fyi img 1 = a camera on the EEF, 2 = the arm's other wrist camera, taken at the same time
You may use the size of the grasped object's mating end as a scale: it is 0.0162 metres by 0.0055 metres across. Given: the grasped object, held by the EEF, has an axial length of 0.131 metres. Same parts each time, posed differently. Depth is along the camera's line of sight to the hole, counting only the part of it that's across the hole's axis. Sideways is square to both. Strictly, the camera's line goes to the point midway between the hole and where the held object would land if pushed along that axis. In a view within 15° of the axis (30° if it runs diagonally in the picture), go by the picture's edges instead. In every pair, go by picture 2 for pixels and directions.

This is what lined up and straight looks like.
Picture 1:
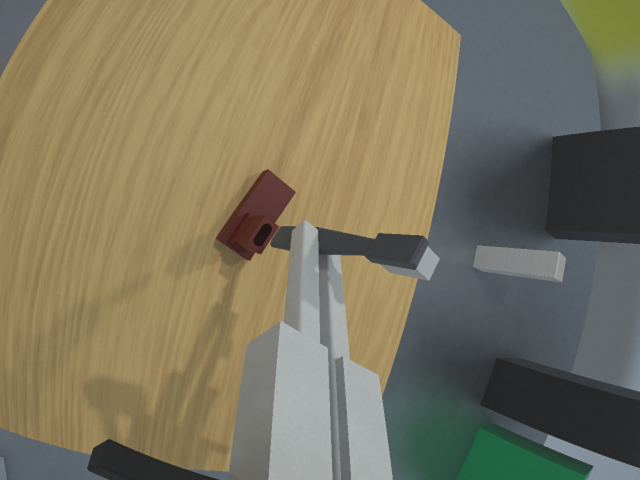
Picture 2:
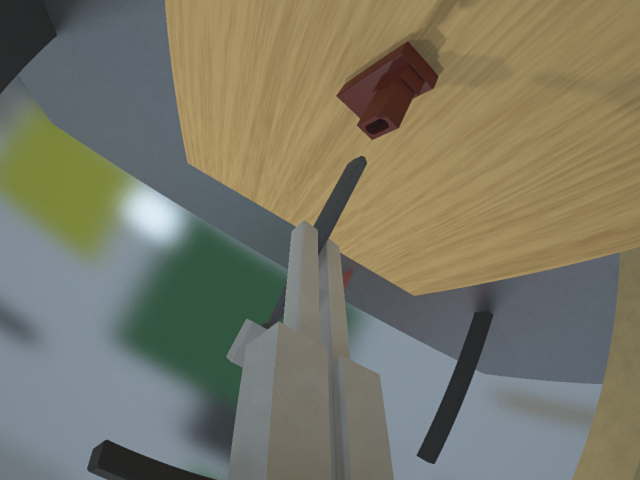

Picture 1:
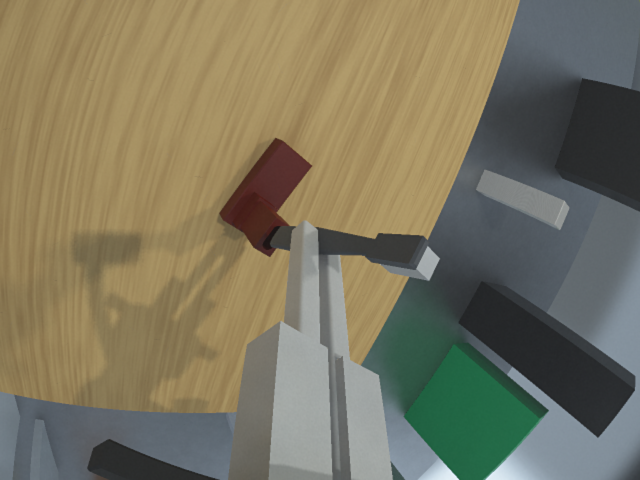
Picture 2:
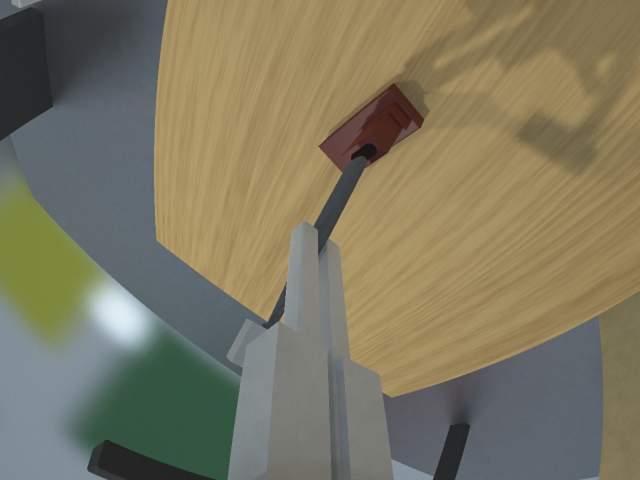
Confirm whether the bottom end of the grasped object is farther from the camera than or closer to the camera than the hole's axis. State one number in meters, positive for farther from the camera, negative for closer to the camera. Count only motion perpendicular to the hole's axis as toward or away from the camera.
0.0025

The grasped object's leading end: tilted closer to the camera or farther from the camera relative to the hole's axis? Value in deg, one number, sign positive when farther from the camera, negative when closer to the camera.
-20

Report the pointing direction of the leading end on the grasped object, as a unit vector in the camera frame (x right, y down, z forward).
[0.44, -0.83, 0.34]

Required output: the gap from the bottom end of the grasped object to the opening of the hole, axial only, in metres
0.0028 m
